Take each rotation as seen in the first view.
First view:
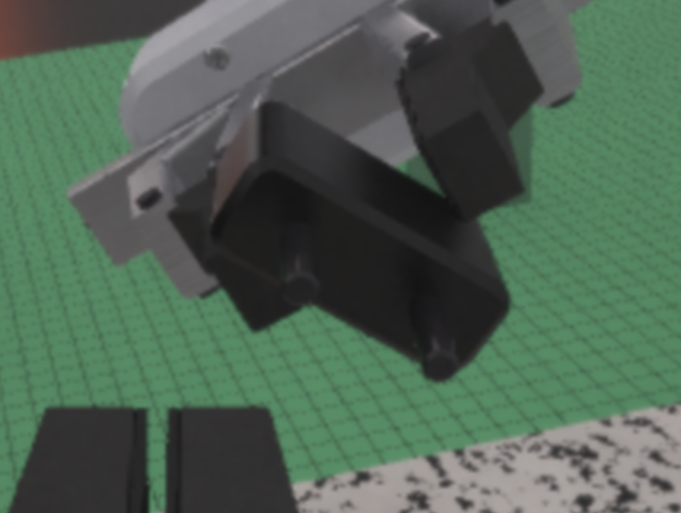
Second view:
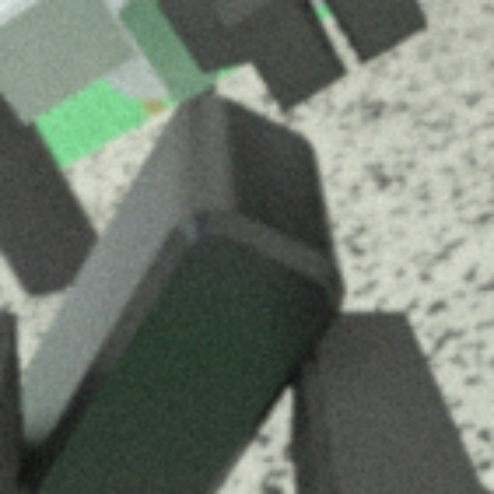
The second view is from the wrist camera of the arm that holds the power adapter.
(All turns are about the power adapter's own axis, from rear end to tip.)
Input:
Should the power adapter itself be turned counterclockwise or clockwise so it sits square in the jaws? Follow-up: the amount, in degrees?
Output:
clockwise, 28°
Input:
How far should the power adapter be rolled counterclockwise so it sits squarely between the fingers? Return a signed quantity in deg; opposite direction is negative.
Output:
-28
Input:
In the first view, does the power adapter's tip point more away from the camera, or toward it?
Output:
toward
